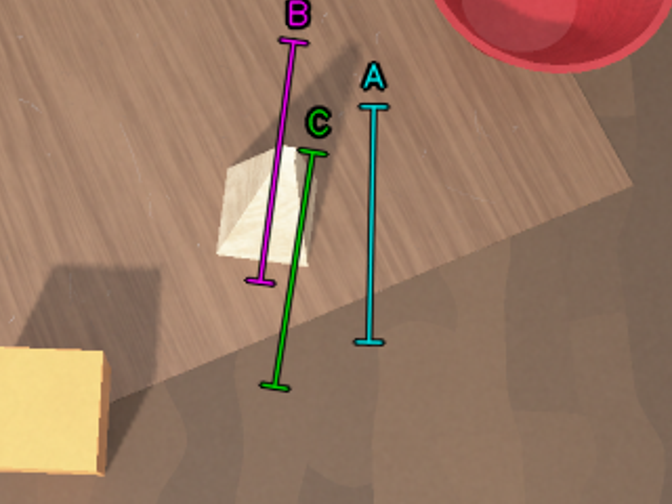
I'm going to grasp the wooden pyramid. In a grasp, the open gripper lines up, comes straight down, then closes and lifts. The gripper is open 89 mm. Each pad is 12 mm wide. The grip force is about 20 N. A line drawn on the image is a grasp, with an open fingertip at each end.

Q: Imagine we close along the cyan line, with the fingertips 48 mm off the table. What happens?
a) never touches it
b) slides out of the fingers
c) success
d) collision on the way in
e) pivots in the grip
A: a
